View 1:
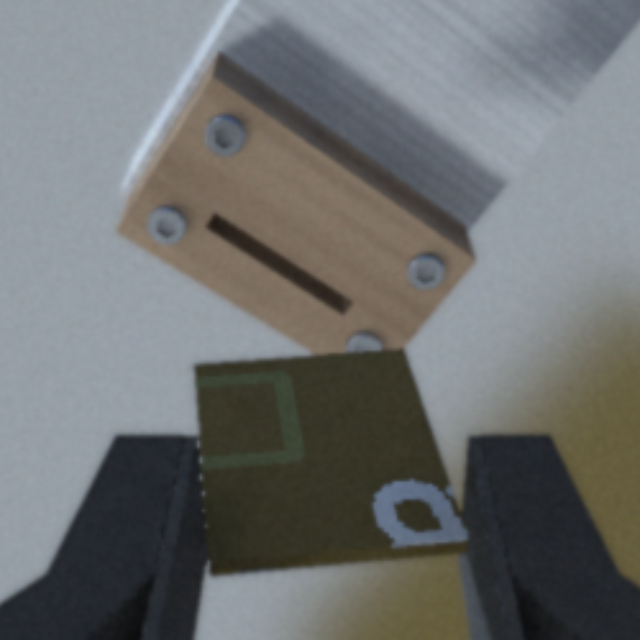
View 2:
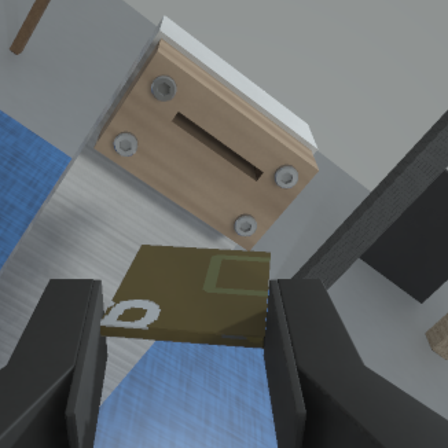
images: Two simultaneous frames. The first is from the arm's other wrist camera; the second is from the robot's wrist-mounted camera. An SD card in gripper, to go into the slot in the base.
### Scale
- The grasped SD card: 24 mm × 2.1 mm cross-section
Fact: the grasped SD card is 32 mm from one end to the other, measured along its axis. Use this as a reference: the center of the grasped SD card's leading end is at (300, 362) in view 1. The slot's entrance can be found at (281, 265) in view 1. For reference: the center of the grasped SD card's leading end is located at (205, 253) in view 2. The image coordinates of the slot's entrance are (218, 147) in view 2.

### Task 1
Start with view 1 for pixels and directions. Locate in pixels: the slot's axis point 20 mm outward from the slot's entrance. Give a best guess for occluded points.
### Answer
(278, 327)
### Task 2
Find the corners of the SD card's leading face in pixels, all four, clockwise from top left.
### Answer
(193, 362), (404, 347), (403, 362), (194, 377)
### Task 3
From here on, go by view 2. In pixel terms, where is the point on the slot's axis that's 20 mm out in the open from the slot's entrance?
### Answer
(220, 179)
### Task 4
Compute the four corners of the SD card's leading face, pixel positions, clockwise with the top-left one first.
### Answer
(141, 244), (271, 251), (270, 262), (142, 254)
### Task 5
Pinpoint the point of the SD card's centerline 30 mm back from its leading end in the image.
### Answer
(182, 330)
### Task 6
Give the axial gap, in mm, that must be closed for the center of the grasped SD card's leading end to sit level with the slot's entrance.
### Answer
40.9 mm
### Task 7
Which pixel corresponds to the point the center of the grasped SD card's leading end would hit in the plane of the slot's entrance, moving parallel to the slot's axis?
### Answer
(205, 172)
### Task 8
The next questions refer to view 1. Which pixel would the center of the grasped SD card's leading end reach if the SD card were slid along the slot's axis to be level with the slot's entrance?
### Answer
(300, 226)
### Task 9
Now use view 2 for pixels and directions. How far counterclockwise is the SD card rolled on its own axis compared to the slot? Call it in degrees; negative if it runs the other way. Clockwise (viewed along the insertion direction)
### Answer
35
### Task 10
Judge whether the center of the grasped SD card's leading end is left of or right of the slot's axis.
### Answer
Left
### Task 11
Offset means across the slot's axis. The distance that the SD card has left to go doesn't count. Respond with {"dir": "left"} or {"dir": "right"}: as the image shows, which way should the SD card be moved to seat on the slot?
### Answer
{"dir": "right"}
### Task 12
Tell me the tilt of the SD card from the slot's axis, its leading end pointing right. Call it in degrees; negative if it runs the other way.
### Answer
6
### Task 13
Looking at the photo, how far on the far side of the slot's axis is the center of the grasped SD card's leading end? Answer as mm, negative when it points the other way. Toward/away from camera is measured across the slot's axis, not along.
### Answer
5.9
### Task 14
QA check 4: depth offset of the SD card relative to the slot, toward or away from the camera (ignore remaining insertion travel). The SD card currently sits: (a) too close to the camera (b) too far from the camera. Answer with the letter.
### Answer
b
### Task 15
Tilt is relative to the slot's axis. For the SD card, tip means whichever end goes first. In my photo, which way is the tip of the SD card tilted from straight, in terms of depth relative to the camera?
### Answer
Away from the camera
